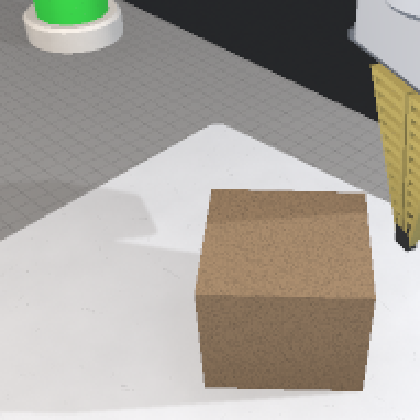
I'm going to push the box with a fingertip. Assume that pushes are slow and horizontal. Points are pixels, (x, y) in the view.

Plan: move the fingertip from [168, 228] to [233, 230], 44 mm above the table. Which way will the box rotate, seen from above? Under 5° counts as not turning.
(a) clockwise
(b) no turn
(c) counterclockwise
a
